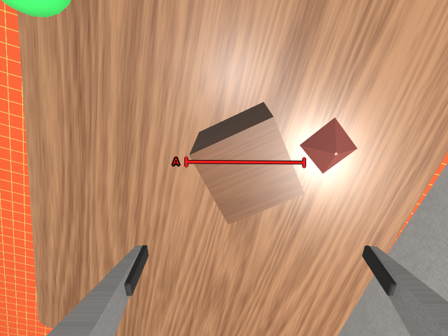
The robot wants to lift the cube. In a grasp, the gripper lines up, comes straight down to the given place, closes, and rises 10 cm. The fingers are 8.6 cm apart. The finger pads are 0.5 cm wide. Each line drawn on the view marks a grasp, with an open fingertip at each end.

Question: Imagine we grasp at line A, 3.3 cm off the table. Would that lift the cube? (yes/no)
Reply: yes
